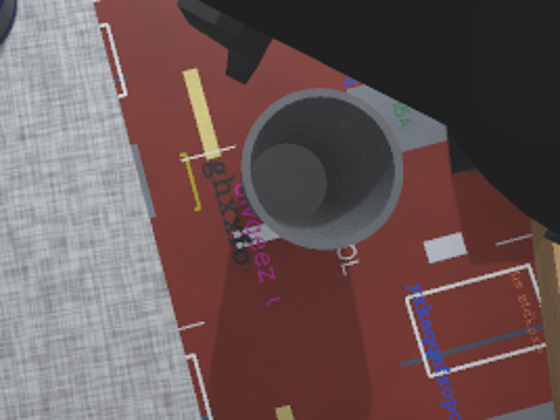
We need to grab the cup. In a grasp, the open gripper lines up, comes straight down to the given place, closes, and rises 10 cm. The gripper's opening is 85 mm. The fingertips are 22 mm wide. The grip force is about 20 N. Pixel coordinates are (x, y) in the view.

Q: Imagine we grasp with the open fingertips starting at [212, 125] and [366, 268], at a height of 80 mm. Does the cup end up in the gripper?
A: Yes
